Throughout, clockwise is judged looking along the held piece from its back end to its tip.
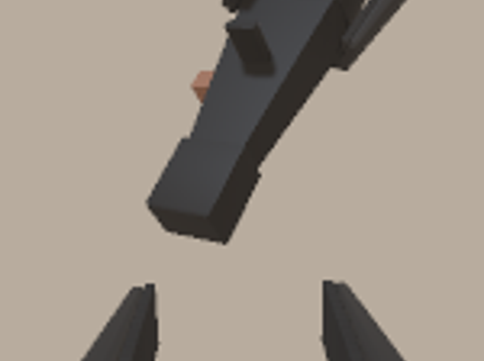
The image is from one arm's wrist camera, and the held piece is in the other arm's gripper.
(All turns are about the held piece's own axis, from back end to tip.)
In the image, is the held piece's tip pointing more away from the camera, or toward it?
Toward
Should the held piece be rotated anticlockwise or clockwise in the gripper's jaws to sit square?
Anticlockwise
